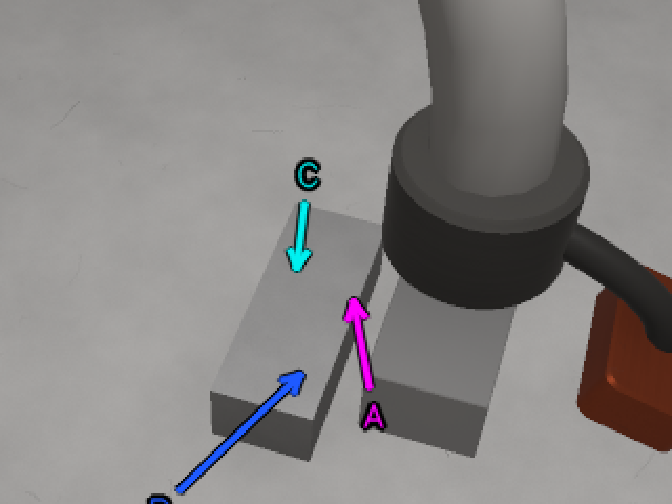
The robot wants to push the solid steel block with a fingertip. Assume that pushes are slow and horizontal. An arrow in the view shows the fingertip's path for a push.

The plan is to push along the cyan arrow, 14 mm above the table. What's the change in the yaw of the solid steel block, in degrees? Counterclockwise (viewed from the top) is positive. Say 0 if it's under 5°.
0
